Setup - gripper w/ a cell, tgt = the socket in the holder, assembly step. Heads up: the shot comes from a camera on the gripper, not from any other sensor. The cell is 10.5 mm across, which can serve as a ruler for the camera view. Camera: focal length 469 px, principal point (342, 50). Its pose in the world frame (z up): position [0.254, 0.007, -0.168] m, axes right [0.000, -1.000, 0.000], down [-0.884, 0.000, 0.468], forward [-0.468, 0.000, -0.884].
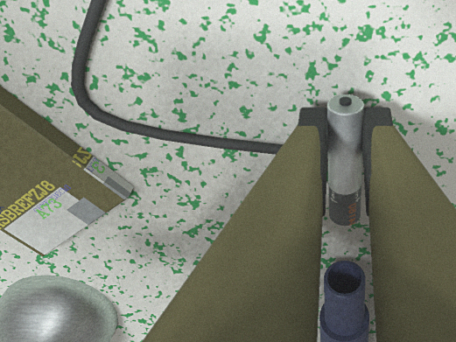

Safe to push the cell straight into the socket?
Yes. It's lined up and straight, so slide it straight in.
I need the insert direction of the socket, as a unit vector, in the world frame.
[-1.00, 0.00, 0.00]
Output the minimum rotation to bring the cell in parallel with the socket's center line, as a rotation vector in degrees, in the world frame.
[0, 0, 0]
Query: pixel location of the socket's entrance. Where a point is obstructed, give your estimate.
(344, 277)
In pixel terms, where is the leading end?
(344, 214)
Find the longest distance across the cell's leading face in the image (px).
30
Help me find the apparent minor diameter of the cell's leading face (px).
24
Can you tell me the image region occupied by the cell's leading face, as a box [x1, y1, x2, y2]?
[329, 202, 360, 226]
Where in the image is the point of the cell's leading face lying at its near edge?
(344, 226)
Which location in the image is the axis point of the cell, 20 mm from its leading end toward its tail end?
(345, 167)
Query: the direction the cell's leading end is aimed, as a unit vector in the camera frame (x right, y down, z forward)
[0.00, 0.88, 0.47]
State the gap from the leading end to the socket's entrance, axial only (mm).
32
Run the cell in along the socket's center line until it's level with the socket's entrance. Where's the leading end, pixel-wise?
(344, 278)
